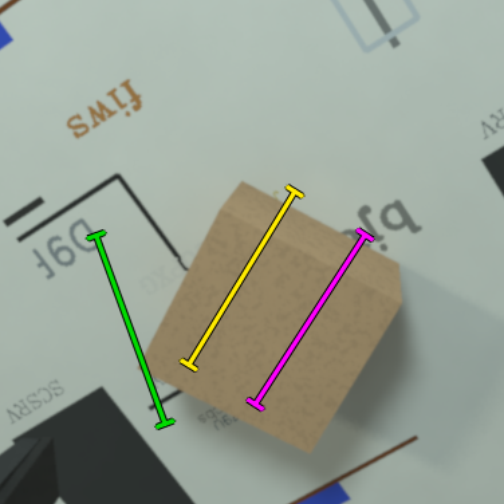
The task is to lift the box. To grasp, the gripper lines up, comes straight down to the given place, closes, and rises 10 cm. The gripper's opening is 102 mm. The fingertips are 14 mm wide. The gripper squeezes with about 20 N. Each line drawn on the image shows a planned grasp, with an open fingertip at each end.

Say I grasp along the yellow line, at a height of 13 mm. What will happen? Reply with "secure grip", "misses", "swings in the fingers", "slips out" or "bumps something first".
secure grip
